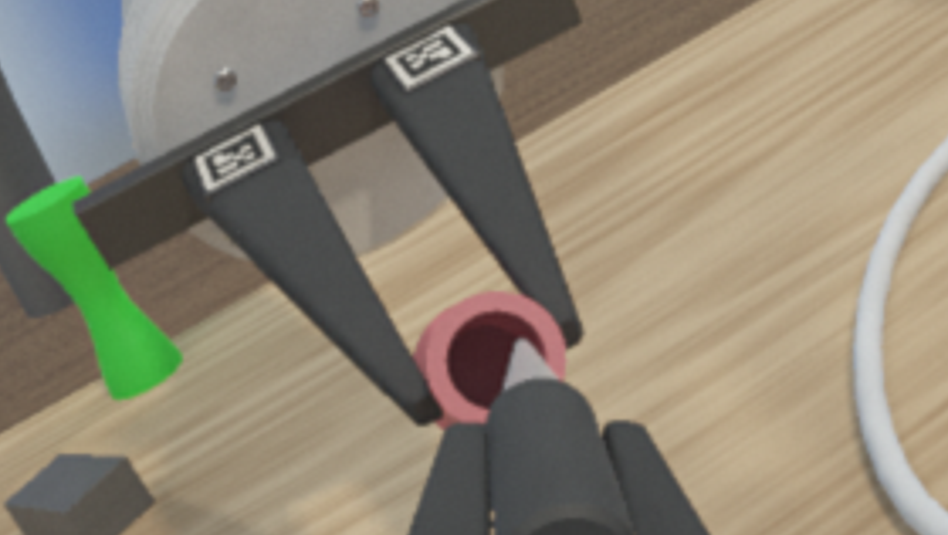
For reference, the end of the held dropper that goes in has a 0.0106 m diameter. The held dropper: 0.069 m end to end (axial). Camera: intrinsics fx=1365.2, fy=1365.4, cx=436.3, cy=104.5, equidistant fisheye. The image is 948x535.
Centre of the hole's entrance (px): [496, 360]
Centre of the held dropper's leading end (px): [522, 347]
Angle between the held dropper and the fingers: 14.4°
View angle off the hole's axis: 3.9°

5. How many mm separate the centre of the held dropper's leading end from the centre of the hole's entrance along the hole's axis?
Hard to tell when looking along the axis: roughly 0 to 20 mm. A look from the side would settle it.
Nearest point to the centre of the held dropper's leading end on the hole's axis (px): [500, 357]
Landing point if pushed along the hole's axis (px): [518, 350]

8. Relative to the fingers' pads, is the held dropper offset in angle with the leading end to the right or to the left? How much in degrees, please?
0.0°

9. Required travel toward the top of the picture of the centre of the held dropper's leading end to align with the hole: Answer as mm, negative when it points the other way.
-1.4

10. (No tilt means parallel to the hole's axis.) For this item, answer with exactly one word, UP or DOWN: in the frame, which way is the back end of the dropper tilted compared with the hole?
DOWN
